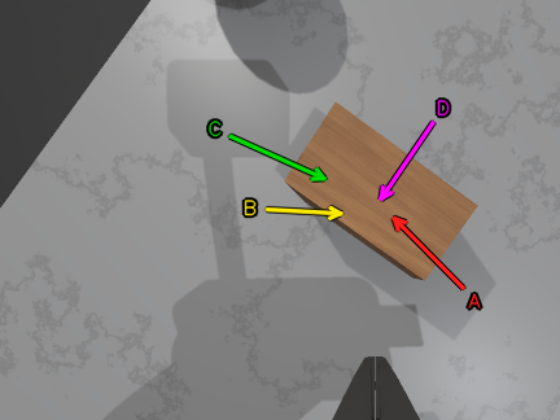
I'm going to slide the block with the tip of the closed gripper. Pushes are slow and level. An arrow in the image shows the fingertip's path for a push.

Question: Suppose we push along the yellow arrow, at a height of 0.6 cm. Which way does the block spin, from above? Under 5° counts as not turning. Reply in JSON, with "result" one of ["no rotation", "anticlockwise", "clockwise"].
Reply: {"result": "clockwise"}
